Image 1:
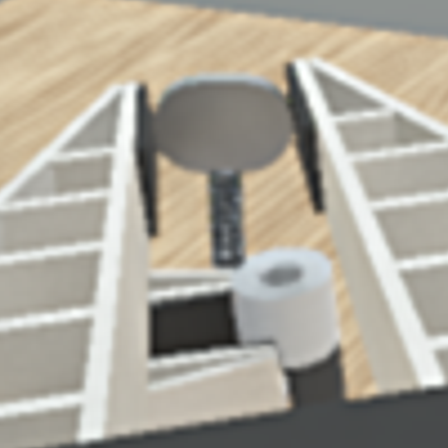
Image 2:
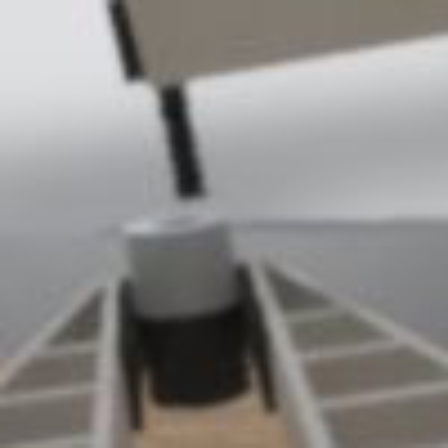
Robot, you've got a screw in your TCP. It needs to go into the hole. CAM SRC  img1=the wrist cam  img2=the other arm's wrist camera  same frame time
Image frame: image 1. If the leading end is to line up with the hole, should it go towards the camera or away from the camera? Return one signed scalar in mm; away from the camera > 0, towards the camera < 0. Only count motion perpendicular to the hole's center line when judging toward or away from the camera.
1.6
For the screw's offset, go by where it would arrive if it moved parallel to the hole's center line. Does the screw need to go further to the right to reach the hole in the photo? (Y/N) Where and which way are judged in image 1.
Y
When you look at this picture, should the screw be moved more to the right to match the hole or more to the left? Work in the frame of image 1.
right
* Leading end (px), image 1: (228, 264)
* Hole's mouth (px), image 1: (280, 272)
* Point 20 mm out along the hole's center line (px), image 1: (262, 143)
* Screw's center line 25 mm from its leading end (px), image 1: (221, 91)
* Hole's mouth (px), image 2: (175, 221)
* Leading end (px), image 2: (192, 199)
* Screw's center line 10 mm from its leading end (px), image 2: (176, 120)
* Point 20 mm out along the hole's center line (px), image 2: (152, 68)
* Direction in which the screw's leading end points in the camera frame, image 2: [0.18, 0.97, 0.16]
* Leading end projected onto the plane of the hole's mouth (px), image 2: (196, 227)
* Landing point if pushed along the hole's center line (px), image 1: (232, 286)
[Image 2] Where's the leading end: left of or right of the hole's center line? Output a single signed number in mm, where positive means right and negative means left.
2.5
